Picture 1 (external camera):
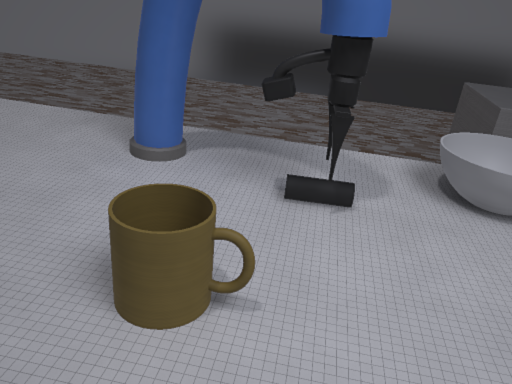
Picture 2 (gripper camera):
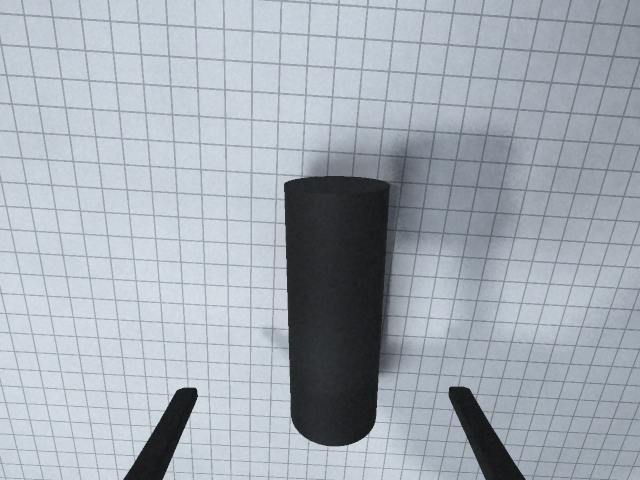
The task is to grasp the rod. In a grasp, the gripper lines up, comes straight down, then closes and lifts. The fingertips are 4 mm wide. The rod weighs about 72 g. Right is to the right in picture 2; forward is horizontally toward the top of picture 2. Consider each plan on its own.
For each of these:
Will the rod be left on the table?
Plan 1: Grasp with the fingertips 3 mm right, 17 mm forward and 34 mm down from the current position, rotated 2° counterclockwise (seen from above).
No
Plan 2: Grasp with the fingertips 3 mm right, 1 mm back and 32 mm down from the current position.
No
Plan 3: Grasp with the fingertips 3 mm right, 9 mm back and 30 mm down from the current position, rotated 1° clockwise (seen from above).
No
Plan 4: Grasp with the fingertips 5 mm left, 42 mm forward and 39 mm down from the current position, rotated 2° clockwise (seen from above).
No
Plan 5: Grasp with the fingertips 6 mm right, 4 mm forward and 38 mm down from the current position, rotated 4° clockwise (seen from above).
No
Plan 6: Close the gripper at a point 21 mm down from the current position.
Yes
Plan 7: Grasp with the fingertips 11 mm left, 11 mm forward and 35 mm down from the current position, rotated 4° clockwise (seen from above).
No
